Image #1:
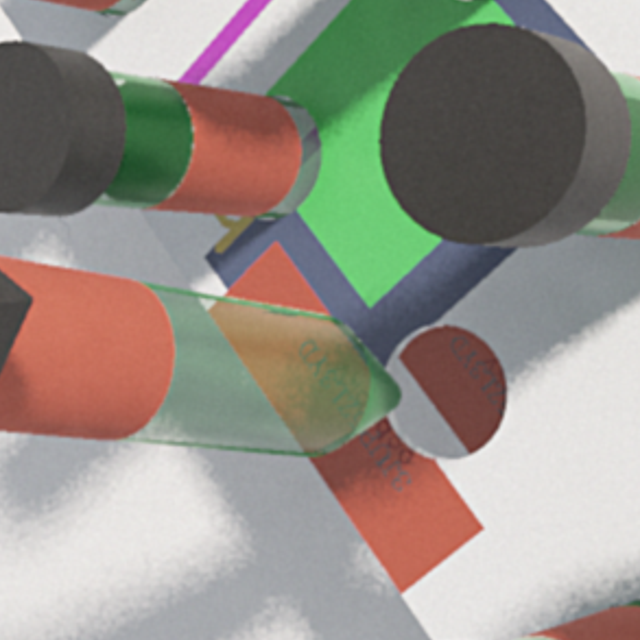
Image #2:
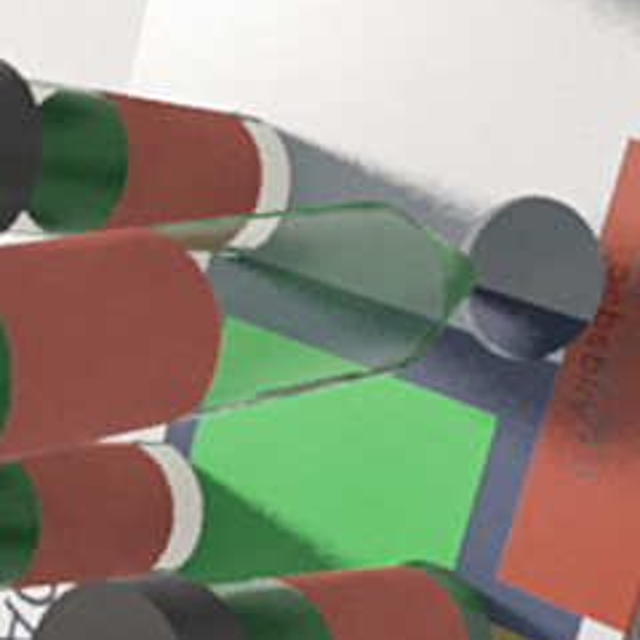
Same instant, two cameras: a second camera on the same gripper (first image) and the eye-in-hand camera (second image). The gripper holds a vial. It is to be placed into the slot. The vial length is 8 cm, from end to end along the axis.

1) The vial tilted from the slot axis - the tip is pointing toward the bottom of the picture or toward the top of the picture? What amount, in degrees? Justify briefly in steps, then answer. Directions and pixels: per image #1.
Tip at x=387, y=395
50 mm back along its center line: x=25, y=347
If it were straight, that would be at x=64, y=420
The difference has a component of 76.4 px toward the top of the picture
At about 12.34 px/mm, that's 76.4 / 12.34 = 6.2 mm
Its rear end leans asin(6.2 / 50) = 7° that way, so its tip points toward the bottom of the picture
=> 7 degrees down
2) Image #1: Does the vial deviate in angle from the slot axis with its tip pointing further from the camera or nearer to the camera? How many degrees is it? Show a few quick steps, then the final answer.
Tip at x=387, y=395
50 mm back along its center line: x=25, y=347
If it were straight, that would be at x=64, y=420
The difference has a component of 37.7 px further from the camera
At about 9.2 px/mm, that's 37.7 / 9.2 = 4.1 mm
Its rear end leans asin(4.1 / 50) = 5° that way, so its tip points nearer to the camera
=> 5 degrees nearer
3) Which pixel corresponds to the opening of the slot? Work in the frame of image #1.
x=443, y=392
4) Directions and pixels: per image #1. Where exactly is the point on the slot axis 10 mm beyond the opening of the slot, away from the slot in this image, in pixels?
x=395, y=396
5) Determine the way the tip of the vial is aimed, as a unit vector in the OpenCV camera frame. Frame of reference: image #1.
[0.75, 0.12, 0.65]
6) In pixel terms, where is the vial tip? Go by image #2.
x=458, y=273
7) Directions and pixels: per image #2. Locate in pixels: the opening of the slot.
x=527, y=277
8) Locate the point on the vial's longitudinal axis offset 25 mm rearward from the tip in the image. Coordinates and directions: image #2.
x=273, y=305
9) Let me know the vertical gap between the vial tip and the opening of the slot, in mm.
11.5
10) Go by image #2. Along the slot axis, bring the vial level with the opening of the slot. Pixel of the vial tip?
x=527, y=279
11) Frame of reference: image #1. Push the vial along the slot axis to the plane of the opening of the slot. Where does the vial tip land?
x=442, y=391
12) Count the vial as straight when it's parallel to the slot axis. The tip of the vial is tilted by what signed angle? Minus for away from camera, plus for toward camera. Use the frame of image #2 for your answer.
+2°
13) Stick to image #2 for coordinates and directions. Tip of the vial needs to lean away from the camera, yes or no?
Yes
